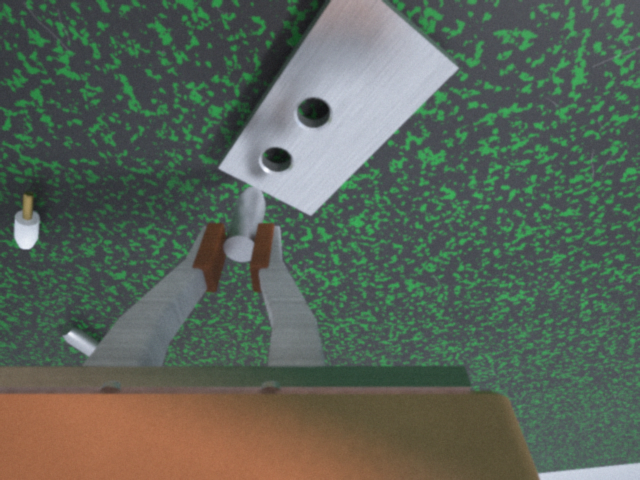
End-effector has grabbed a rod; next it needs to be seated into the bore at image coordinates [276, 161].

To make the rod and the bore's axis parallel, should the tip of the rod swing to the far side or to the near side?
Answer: near side
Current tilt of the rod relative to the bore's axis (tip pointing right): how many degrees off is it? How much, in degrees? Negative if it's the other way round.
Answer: 2
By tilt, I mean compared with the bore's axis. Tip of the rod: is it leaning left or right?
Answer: Right.
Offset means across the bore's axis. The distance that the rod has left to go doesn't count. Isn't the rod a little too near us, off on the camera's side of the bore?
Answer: No
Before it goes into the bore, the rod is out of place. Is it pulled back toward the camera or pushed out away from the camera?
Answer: Pushed out
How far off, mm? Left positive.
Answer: 7.2 mm
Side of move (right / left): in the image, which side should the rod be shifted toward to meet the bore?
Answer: Right
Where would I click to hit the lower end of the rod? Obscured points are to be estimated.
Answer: [253, 195]
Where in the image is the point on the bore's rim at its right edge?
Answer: [291, 164]
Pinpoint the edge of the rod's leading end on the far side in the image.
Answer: [252, 203]
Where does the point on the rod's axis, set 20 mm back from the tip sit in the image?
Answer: [246, 224]
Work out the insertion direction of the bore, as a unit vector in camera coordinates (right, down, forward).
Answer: [0.01, -0.75, 0.66]
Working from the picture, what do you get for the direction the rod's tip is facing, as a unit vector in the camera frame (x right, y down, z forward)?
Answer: [0.00, -0.63, 0.78]
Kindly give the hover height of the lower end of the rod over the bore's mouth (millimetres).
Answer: 7.4
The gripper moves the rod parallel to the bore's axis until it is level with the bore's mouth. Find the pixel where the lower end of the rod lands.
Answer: [255, 183]
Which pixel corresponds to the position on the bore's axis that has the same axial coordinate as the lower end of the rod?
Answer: [274, 173]
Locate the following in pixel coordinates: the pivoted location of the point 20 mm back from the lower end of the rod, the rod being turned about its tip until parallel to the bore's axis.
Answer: [247, 230]
